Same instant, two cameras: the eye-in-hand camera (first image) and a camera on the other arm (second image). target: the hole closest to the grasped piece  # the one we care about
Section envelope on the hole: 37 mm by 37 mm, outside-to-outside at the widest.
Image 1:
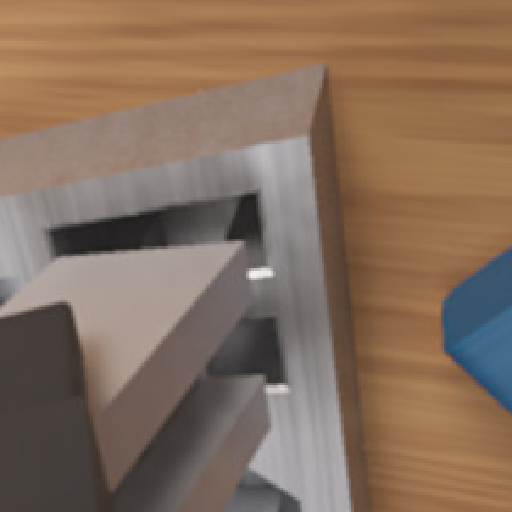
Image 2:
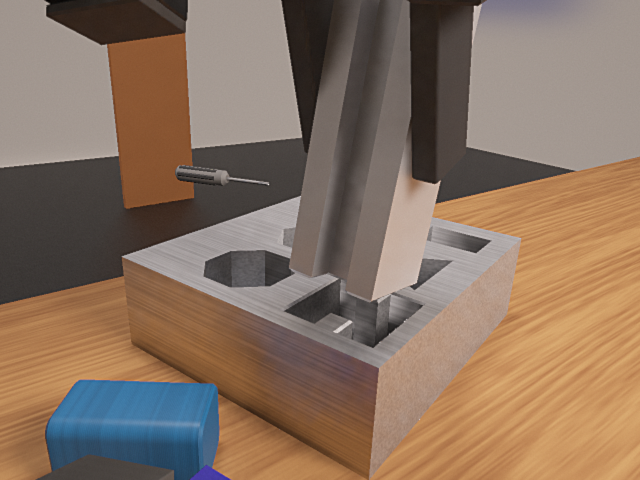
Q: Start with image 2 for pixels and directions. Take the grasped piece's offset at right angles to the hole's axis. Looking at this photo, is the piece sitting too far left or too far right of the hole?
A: It's sitting too far left.
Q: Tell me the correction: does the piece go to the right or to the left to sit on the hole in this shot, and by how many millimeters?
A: To the right, 1 millimeter
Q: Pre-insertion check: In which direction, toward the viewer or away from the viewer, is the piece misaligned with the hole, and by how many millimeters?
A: Toward the viewer, 2 mm
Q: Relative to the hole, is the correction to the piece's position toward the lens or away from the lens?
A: Away from the lens
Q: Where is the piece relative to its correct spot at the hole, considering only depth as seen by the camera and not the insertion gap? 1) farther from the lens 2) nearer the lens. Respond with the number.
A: 2
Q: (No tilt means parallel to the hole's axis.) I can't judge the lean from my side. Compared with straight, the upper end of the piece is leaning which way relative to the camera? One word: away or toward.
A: away
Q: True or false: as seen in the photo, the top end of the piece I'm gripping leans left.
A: False
